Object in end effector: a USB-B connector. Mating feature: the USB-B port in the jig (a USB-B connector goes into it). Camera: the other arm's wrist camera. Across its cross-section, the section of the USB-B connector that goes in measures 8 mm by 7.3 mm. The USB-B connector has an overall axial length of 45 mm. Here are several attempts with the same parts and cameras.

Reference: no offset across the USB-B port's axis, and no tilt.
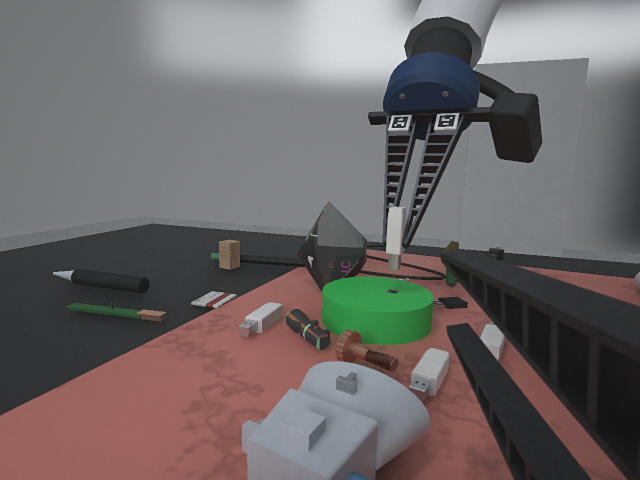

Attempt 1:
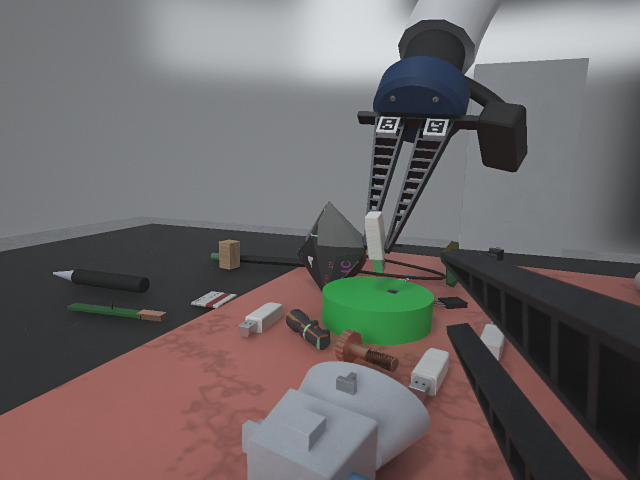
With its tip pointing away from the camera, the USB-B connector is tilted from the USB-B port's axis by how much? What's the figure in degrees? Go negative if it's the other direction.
+16.4

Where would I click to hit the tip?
(379,270)

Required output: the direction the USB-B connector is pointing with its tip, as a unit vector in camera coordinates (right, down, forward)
[0.17, 0.89, 0.43]

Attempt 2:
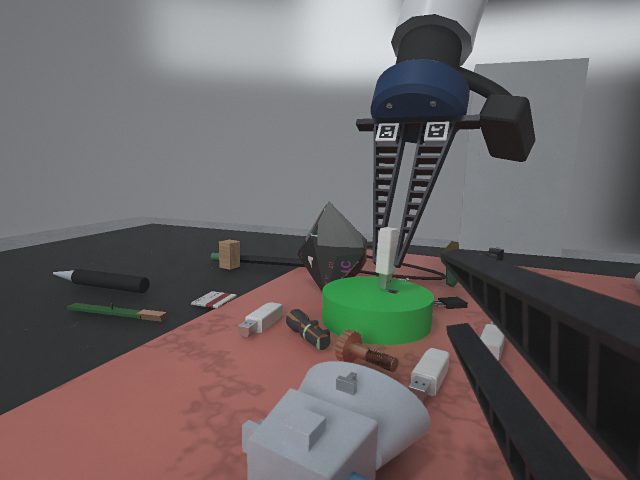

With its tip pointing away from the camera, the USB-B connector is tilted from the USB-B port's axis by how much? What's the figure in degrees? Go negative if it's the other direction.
+0.2

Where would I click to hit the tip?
(384,287)

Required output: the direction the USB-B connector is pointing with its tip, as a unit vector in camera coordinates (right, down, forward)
[-0.05, 0.98, 0.20]

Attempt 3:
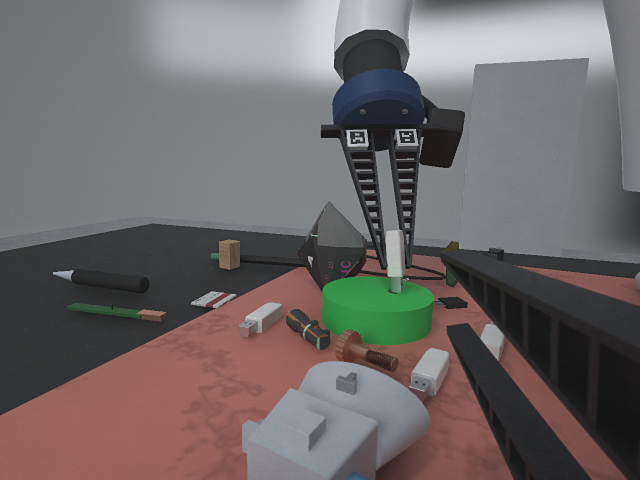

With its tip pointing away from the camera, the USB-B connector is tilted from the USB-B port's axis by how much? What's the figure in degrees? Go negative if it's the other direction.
-5.1

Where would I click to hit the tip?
(397,291)

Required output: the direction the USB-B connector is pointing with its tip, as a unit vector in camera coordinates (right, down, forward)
[0.07, 0.99, 0.08]

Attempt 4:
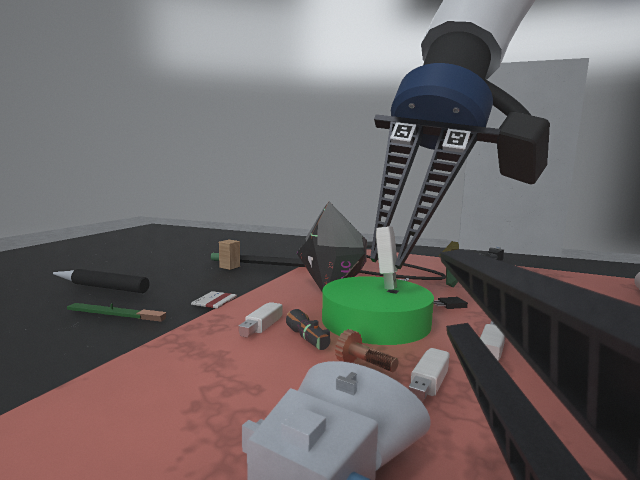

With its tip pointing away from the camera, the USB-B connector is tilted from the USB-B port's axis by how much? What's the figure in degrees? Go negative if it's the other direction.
-7.0

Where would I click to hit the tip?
(390,288)

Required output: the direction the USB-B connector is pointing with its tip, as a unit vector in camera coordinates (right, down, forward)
[0.11, 0.99, 0.04]

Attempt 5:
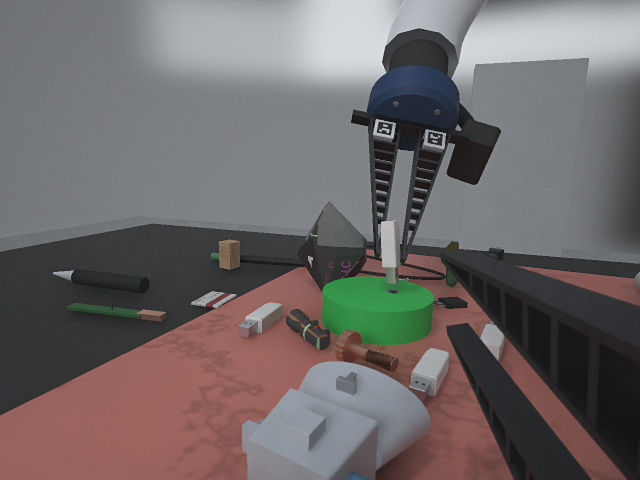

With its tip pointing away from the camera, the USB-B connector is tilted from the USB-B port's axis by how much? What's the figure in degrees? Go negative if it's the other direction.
-5.0

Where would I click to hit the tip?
(392,282)

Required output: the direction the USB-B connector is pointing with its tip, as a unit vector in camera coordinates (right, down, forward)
[0.06, 0.99, 0.08]

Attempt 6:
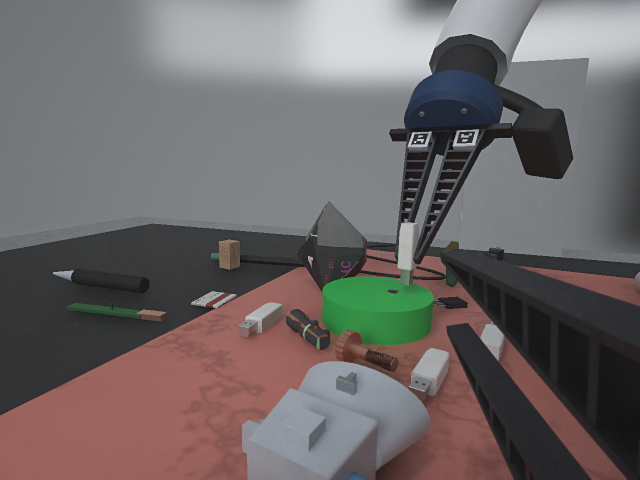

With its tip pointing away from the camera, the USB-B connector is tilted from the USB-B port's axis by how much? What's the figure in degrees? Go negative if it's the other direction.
-1.6

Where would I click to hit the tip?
(406,284)

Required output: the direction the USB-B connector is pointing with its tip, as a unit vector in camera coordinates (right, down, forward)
[-0.02, 0.99, 0.16]

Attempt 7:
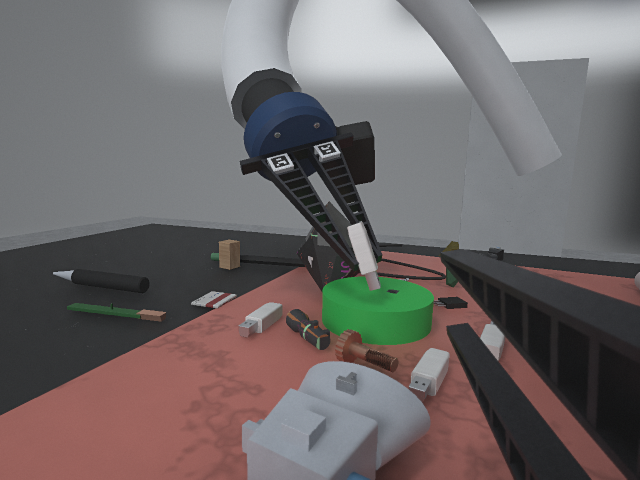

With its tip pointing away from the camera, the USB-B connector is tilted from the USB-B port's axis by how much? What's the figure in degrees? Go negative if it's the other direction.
-5.8

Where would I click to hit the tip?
(375,288)

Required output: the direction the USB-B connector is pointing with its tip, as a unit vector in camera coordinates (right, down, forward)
[0.31, 0.95, 0.02]
